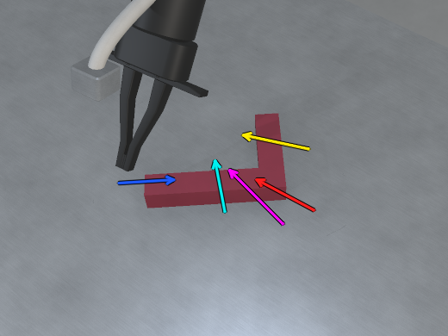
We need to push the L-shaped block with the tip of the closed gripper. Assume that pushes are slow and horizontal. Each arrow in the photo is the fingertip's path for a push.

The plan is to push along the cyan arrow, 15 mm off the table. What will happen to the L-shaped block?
It slides, and turns clockwise by about 30° (seen from above).
